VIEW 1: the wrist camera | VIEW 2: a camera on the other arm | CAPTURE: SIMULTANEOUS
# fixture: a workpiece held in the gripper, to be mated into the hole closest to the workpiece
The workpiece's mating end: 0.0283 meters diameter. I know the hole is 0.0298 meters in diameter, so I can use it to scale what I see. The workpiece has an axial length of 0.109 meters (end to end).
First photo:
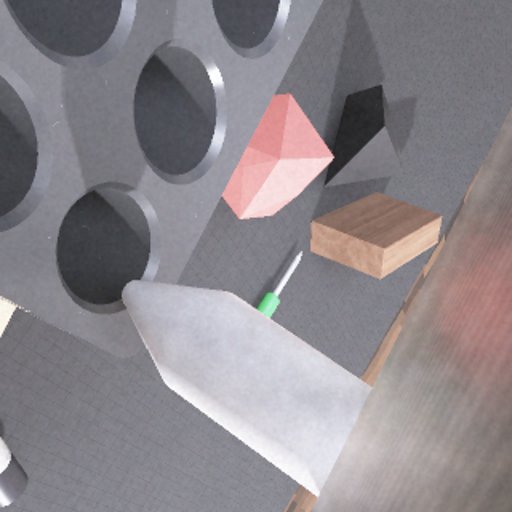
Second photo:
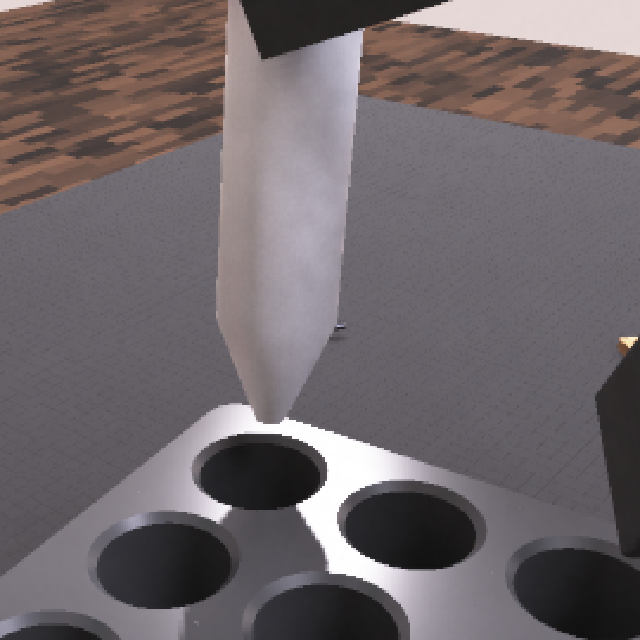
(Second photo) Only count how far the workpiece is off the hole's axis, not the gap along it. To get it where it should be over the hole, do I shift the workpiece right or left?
left
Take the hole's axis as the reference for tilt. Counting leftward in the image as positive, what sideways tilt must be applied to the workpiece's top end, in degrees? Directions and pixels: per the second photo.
3°
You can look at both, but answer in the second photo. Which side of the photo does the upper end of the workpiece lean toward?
The right.
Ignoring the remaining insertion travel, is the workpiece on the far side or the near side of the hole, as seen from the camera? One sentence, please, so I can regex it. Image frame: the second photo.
It is on the far side.
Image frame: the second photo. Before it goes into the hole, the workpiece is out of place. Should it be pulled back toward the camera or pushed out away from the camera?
Pulled back
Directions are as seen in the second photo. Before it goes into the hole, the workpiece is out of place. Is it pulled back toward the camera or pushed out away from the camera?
Pushed out
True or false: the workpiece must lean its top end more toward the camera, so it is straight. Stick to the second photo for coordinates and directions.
True
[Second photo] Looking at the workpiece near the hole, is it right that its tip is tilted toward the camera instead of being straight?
Yes
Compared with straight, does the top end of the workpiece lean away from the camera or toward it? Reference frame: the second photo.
away
